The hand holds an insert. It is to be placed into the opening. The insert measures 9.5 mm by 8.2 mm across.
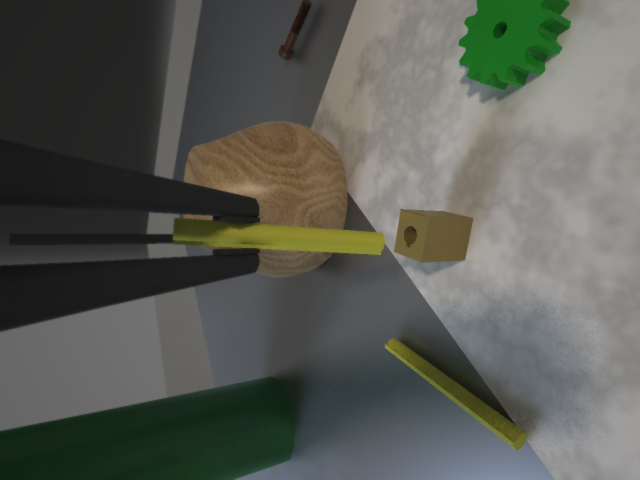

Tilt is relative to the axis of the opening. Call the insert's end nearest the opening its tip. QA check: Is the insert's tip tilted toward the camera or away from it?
The tip is tilted 12° toward the camera.
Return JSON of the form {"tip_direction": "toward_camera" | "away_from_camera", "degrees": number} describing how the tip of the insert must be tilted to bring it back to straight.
{"tip_direction": "away_from_camera", "degrees": 12}
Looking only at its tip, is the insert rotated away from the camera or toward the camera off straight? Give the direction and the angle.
Toward the camera, 12°
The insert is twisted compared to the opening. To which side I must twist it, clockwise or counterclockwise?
Clockwise
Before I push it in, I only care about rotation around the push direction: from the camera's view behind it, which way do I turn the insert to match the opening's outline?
Clockwise
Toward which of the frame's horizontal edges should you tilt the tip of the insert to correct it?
Toward the top edge
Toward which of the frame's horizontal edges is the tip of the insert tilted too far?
Toward the bottom edge
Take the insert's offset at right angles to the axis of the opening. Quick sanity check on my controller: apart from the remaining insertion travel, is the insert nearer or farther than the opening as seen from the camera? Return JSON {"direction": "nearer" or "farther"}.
{"direction": "nearer"}
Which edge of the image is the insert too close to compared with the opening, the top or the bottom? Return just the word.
bottom
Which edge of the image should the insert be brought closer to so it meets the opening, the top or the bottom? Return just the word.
top
